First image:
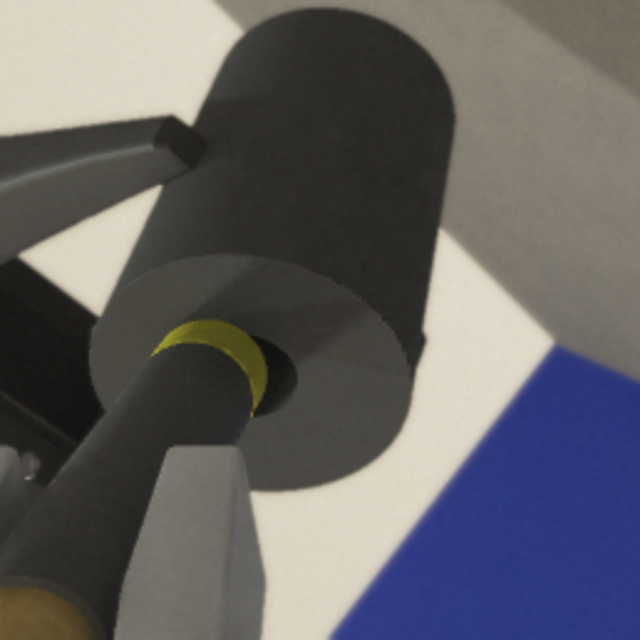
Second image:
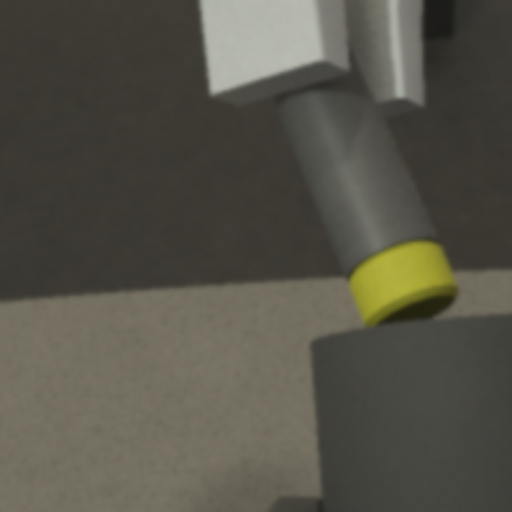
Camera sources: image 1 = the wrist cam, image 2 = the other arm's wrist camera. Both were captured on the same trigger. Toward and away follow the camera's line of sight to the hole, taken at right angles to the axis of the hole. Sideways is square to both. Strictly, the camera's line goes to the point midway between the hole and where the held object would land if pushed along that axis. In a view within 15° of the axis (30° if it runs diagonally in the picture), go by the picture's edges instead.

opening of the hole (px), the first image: [240, 376]
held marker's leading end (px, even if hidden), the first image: [212, 370]
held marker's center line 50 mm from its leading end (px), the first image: [74, 578]
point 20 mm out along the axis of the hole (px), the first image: [204, 488]
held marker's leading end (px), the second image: [414, 314]
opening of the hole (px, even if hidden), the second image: [447, 331]
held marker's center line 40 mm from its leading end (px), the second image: [322, 97]
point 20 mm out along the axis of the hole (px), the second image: [435, 201]
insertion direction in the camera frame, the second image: [0.08, 1.00, -0.01]
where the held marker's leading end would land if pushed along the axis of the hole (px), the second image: [416, 333]
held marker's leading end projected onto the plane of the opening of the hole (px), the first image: [217, 355]
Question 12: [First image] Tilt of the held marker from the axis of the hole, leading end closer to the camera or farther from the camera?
farther
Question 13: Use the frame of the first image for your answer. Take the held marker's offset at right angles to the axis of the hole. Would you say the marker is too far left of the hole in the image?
Yes
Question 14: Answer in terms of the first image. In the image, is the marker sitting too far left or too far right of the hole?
Left
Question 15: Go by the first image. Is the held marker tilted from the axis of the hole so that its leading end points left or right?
right
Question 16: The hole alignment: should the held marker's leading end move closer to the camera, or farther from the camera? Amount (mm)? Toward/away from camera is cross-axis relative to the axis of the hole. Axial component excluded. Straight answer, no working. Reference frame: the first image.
farther, 3 mm
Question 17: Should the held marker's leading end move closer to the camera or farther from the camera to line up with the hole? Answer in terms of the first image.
farther
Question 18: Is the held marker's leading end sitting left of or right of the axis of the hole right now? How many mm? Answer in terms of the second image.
left, 5 mm
